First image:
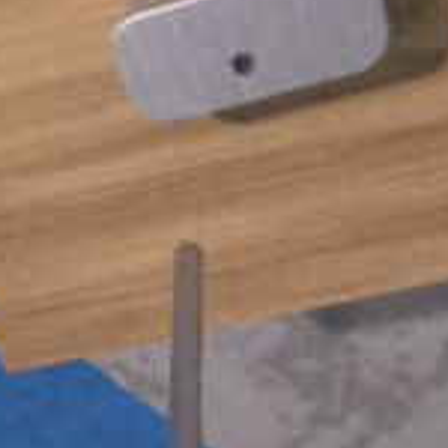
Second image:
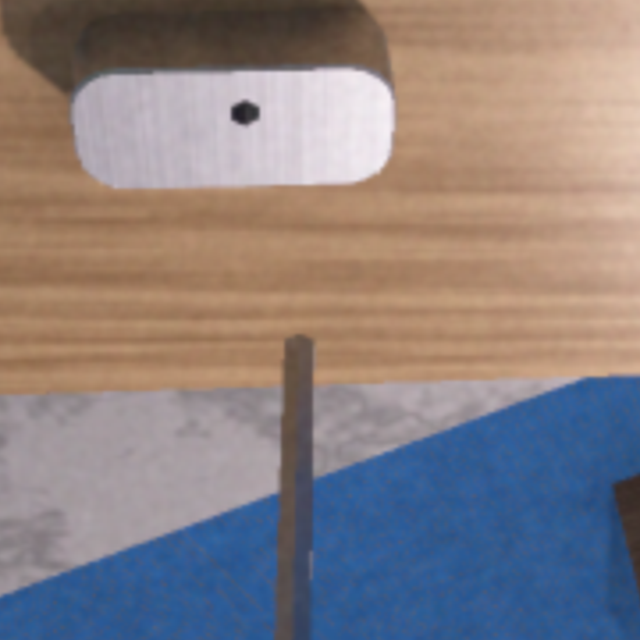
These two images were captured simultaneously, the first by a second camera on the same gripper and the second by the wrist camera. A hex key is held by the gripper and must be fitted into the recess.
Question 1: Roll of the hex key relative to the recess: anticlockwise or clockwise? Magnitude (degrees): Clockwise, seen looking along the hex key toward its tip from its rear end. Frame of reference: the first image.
Unclear from this view: somewhere between 22° clockwise and 10° anticlockwise. I'd look again from closer, or from another side.
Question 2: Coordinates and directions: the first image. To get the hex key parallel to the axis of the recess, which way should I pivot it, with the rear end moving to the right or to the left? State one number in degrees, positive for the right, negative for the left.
-5
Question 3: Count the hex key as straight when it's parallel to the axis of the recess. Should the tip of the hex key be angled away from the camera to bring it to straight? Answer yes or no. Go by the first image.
yes
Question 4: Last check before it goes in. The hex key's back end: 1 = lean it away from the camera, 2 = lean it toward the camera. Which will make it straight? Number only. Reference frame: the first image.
2
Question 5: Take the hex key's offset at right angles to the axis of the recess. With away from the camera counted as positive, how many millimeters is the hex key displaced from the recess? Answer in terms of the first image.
4.0 mm
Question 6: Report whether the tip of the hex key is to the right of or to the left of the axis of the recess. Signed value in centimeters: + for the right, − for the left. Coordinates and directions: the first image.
-0.44
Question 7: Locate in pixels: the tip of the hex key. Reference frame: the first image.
[189, 250]
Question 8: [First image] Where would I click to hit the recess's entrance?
[243, 64]
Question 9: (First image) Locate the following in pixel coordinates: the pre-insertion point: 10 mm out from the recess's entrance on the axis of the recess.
[240, 92]
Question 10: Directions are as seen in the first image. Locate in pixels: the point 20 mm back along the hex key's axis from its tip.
[186, 349]
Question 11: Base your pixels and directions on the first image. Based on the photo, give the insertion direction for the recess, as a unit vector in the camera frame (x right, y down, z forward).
[0.08, -0.67, 0.74]
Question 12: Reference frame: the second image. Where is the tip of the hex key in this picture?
[299, 345]
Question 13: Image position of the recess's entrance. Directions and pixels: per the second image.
[245, 113]
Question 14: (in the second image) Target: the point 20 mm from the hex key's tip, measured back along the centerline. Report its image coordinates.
[296, 463]
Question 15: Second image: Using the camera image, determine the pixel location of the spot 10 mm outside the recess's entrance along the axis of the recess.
[246, 155]
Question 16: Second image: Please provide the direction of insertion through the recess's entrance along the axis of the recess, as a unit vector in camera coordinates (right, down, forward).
[-0.05, -0.76, 0.64]
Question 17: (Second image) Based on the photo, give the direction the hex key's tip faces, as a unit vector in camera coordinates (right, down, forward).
[0.00, -0.71, 0.70]
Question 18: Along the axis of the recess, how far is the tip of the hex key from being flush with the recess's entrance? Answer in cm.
4.95 cm
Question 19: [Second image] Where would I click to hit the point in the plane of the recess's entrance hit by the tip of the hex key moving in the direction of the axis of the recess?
[284, 101]
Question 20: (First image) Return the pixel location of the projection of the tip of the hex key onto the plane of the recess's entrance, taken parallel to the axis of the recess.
[215, 82]
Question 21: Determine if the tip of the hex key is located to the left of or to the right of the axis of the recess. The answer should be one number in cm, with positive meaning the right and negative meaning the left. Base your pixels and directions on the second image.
0.57
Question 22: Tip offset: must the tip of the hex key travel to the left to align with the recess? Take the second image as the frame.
yes
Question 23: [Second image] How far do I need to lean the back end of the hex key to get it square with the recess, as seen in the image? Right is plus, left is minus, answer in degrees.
3°
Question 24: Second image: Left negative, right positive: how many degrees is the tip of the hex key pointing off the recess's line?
3°
